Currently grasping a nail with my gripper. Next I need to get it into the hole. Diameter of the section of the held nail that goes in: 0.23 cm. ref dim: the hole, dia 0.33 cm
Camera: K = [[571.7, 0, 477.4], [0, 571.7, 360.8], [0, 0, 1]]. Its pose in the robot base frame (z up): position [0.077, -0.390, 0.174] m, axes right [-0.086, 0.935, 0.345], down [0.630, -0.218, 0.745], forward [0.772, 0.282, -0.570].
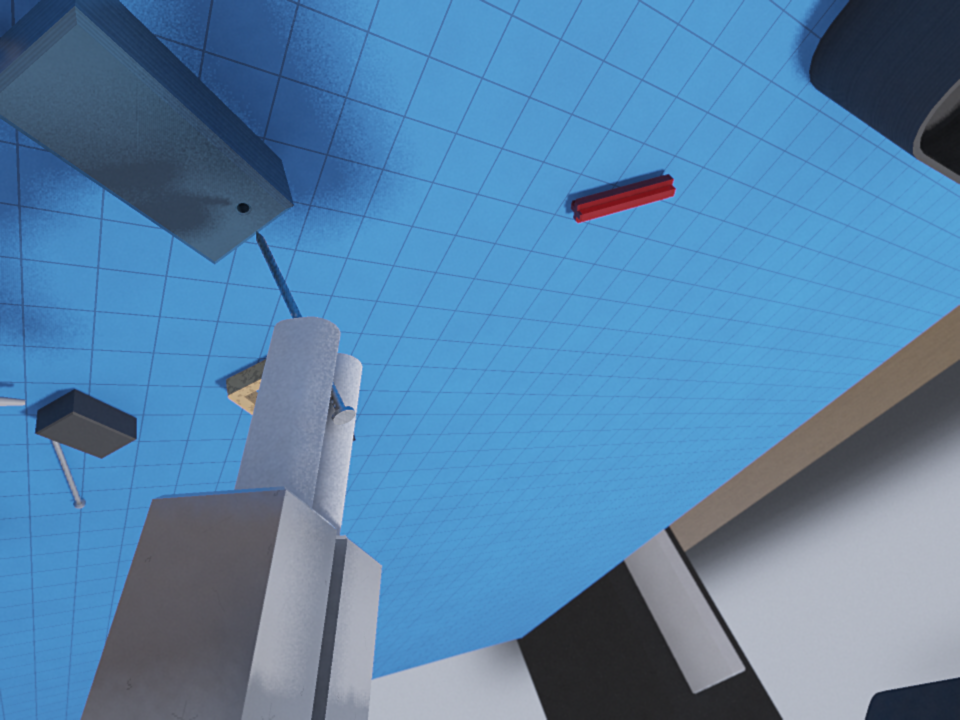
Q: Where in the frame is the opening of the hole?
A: (243, 209)

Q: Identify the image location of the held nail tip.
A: (256, 231)

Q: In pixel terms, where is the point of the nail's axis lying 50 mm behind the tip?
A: (320, 365)

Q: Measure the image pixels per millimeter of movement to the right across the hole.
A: 3.8

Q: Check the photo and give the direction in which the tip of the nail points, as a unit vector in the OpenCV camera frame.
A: [-0.48, -0.72, 0.50]

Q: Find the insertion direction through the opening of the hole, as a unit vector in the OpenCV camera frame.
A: [-0.35, -0.75, 0.57]

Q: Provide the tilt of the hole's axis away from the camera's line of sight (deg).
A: 35°

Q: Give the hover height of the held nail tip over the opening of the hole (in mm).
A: 11.9 mm

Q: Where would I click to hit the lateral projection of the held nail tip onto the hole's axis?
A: (248, 235)

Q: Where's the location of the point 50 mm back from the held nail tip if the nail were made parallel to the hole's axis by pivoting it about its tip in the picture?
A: (284, 371)

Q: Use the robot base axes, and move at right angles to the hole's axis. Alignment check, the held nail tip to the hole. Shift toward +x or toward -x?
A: +x

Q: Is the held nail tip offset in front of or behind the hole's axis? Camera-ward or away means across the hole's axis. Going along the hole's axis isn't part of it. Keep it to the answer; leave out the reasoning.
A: In front

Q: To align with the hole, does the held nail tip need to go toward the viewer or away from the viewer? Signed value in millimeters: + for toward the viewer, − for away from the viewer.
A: -1.1

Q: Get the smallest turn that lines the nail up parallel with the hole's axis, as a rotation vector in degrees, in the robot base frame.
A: [9, -2, 0]

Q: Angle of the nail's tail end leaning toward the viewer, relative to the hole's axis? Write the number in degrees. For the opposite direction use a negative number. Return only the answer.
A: -1

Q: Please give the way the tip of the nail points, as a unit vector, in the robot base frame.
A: [-0.03, -0.15, -0.99]

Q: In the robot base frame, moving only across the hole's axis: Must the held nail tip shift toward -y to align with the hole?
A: Yes

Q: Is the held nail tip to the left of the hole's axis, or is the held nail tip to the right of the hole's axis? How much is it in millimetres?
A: Right, 2.3 mm

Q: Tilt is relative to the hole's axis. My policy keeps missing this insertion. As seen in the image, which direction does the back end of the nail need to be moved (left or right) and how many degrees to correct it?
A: Left, 9 degrees

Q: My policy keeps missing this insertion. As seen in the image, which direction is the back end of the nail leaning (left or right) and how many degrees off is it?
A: Right, 9 degrees

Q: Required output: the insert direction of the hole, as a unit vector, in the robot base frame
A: [0.00, 0.00, -1.00]
